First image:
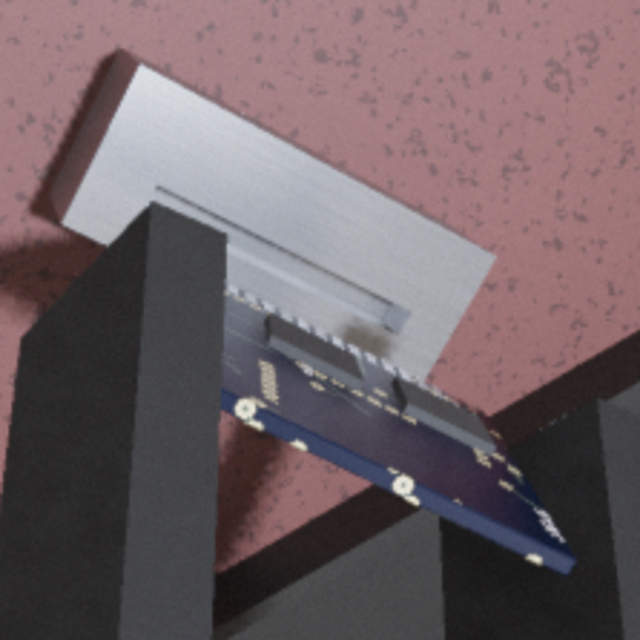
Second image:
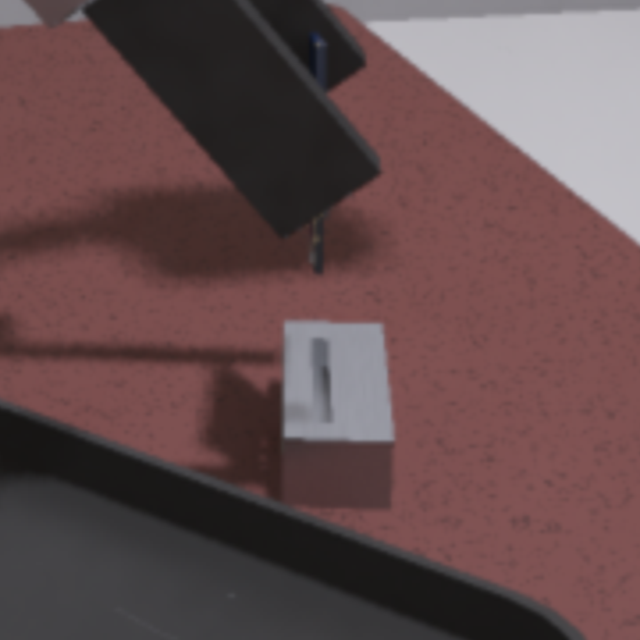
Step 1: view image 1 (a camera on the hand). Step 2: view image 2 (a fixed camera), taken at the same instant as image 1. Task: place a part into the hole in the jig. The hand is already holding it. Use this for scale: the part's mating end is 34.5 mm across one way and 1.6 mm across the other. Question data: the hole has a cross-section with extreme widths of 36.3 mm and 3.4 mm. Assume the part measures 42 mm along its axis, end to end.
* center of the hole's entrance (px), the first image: (283, 263)
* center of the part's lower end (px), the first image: (338, 346)
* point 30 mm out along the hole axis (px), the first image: (359, 346)
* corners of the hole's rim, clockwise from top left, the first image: (157, 184), (412, 311), (398, 335), (143, 211)
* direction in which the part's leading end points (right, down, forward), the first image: [-0.05, -0.32, 0.94]
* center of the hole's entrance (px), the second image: (321, 378)
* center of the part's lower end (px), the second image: (315, 260)
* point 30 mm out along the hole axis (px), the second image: (325, 234)
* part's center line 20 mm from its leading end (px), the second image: (316, 155)
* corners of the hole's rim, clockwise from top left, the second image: (311, 338), (328, 338), (332, 422), (313, 422)
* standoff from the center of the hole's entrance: 24.8 mm
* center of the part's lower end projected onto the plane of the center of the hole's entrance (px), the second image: (311, 379)
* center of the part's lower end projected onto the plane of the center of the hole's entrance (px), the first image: (279, 278)

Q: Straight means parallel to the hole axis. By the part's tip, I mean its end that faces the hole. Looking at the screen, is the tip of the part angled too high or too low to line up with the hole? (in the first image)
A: Too low

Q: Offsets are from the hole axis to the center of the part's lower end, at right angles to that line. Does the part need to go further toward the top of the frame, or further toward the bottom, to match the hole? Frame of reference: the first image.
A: Further toward the top

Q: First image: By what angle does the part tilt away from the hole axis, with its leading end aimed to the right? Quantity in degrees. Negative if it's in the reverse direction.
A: 12

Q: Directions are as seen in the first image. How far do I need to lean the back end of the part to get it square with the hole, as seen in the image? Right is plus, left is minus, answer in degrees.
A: 12°

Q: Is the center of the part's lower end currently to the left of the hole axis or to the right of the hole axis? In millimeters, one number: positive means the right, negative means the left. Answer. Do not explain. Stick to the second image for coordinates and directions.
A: -1.8

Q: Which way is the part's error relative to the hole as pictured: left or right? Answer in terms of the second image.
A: Left
